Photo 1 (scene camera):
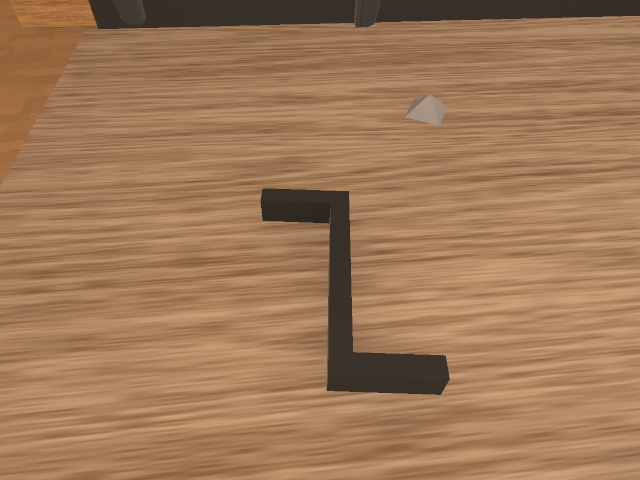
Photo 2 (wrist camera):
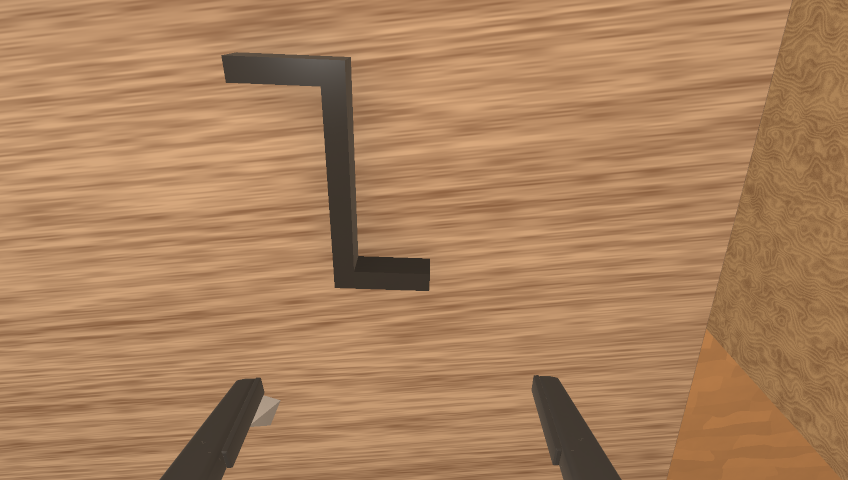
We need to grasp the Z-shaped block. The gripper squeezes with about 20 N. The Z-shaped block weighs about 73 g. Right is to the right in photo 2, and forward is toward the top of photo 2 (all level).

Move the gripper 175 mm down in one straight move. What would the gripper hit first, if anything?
The Z-shaped block

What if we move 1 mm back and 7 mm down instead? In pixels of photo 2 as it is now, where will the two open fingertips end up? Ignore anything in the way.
[270, 369] and [527, 367]

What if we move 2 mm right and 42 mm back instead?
[288, 467] and [524, 466]
